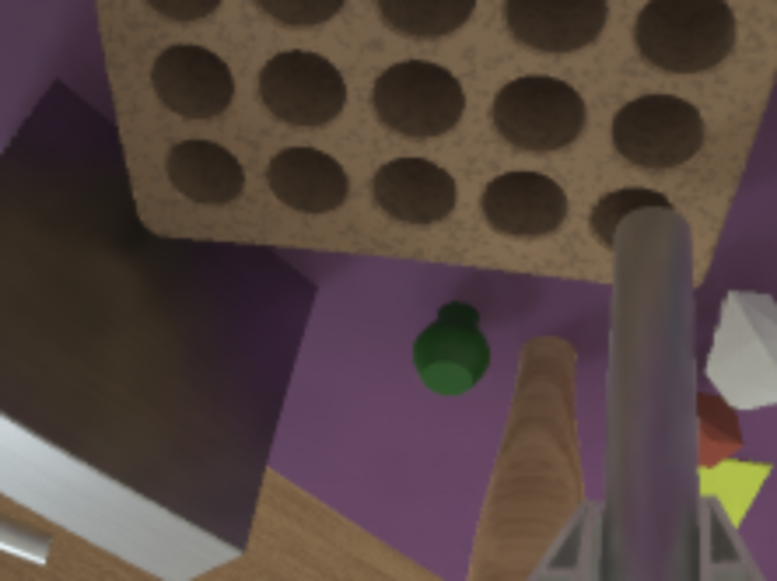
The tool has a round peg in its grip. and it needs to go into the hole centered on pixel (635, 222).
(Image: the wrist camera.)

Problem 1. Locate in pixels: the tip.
(653, 236)
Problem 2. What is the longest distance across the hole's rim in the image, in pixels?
87 px
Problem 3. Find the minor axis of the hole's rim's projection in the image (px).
64 px
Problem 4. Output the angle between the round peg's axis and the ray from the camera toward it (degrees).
42°
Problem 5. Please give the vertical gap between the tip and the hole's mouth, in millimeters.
14 mm
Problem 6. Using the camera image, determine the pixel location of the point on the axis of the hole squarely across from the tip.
(633, 267)
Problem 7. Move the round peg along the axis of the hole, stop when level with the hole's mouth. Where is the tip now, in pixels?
(654, 191)
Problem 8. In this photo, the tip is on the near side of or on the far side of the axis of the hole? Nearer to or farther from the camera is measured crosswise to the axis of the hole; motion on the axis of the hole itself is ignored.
near side
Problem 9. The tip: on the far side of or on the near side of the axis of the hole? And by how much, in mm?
near side, 9 mm
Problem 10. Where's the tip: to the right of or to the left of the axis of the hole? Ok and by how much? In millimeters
right, 4 mm
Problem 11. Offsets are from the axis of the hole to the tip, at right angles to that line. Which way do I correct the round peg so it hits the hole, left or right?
left
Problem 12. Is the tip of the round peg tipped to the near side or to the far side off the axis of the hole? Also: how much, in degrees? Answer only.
0°
